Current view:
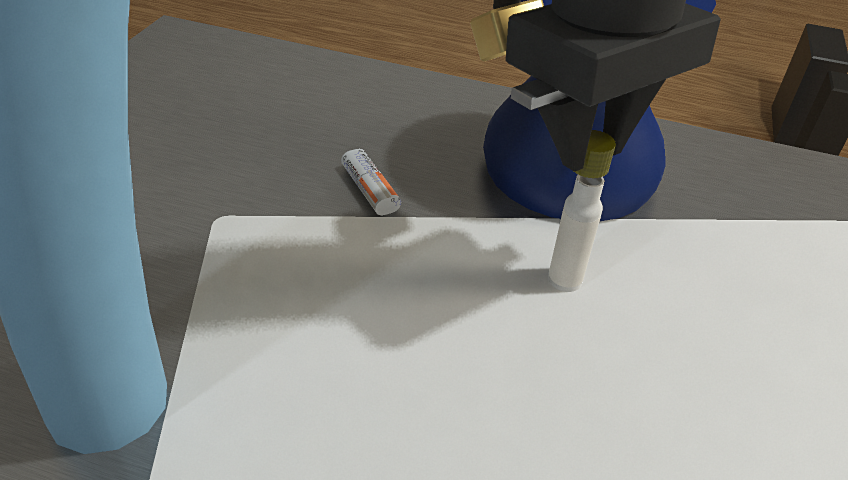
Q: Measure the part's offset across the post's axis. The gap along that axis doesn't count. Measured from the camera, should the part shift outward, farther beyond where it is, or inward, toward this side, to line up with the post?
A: Outward

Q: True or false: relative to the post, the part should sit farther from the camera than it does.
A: True

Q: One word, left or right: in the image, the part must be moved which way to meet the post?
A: right
